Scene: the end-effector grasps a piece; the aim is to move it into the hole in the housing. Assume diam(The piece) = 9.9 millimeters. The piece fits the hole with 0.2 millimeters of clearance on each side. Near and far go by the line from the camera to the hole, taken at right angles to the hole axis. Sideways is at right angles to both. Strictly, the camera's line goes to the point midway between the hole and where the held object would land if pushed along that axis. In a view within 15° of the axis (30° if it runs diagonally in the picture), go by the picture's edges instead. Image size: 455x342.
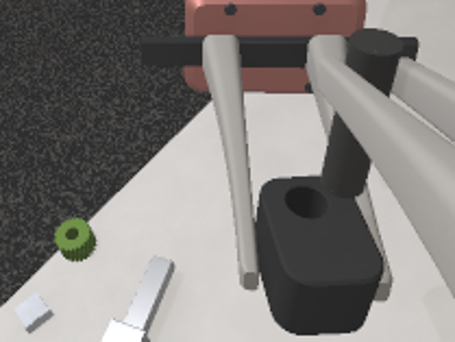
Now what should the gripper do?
Tilt the piece's back end 2.6° closer to the camera, pivoting on its tip. Shift the piece 7 mm left. Then push it straight in.
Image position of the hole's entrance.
(307, 201)
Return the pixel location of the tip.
(342, 182)
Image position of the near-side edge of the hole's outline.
(303, 216)
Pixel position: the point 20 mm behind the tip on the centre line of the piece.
(357, 119)
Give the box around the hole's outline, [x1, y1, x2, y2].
[286, 186, 328, 217]
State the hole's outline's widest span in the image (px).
44
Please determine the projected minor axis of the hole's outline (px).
30
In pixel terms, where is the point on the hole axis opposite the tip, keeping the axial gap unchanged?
(313, 173)
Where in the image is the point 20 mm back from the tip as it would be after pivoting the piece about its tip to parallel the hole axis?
(358, 122)
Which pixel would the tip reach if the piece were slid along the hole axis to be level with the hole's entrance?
(334, 211)
